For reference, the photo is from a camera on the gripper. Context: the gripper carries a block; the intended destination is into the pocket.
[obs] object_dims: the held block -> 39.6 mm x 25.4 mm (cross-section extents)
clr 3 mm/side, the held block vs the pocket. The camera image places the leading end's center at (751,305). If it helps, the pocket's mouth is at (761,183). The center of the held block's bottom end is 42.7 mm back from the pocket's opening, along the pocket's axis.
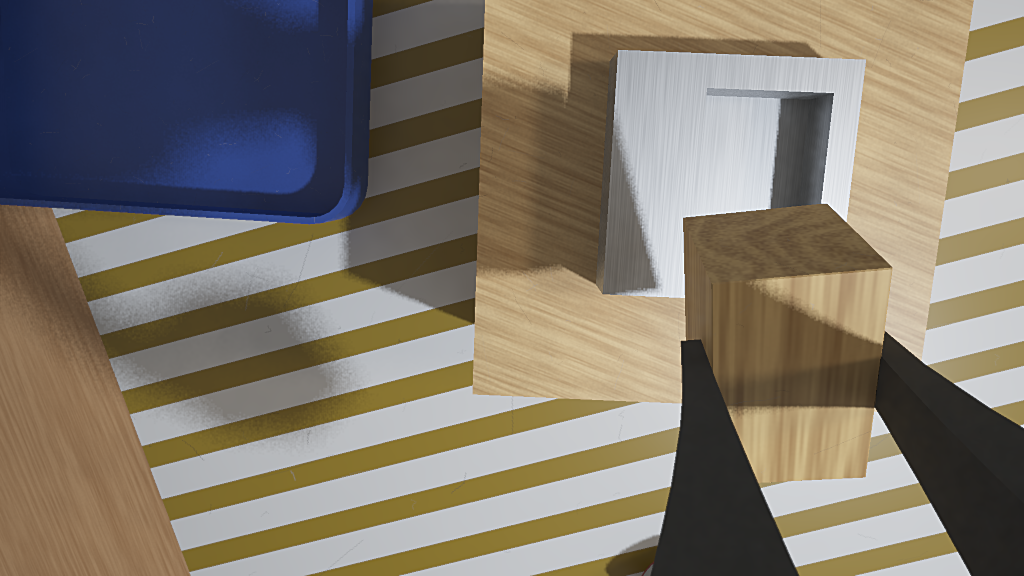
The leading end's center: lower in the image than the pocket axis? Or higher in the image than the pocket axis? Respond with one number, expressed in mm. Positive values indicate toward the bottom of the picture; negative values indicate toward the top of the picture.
+26

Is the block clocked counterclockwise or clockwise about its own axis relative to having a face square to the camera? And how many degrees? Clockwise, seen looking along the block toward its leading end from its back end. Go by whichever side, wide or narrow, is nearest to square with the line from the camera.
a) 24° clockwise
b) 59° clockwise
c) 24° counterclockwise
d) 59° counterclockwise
a

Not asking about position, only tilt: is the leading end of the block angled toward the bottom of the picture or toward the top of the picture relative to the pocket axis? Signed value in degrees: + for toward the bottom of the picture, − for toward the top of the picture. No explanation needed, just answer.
-18

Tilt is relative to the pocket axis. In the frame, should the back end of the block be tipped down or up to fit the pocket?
up

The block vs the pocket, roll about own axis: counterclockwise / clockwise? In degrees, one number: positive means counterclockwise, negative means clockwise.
+9

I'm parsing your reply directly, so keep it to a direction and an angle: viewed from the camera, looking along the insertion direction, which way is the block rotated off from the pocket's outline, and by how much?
counterclockwise 9°

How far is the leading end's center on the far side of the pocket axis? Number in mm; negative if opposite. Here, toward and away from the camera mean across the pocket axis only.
-10

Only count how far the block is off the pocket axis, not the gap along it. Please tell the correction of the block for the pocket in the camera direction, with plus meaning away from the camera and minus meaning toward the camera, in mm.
+10 mm
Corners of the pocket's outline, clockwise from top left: (707,87), (834,93), (813,275), (691,270)
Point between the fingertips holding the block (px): (774,351)
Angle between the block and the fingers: 0°
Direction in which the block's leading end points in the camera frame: [0.07, -0.45, 0.89]
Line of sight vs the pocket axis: 19°
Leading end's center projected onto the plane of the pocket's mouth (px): (695,274)
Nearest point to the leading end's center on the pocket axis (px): (840,185)
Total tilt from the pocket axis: 18°
